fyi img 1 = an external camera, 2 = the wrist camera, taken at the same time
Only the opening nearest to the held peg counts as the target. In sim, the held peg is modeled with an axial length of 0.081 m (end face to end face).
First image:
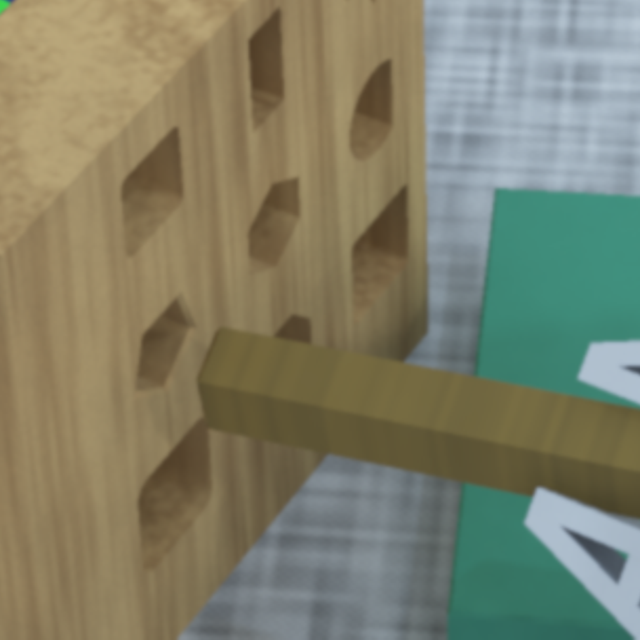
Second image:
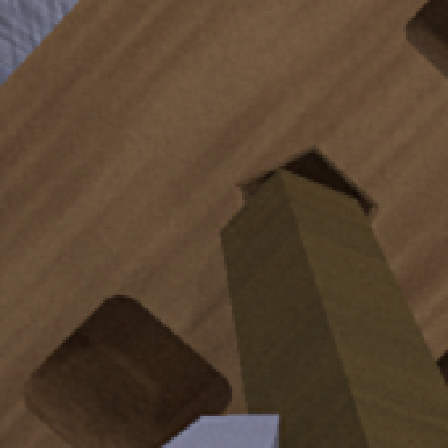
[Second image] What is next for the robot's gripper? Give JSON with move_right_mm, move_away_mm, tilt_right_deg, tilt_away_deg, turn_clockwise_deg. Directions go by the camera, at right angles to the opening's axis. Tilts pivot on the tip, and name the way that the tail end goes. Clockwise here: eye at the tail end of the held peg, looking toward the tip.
{"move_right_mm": 0.8, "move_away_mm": 1.4, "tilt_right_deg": -10, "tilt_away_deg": 2, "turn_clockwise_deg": 19}
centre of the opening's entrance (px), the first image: (164, 349)
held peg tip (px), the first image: (215, 375)
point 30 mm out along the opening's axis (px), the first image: (351, 426)
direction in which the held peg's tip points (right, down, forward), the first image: [-0.88, -0.14, 0.45]
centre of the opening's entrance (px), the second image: (303, 218)
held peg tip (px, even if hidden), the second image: (292, 233)
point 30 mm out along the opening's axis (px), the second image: (280, 327)
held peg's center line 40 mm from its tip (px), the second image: (348, 414)
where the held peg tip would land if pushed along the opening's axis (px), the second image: (299, 205)
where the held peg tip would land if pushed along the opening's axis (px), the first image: (158, 351)

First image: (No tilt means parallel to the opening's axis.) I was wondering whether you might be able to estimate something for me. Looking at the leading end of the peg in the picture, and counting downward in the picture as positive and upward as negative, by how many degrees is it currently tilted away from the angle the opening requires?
+10.1°

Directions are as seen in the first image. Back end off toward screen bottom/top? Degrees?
Toward screen top, 10.1°
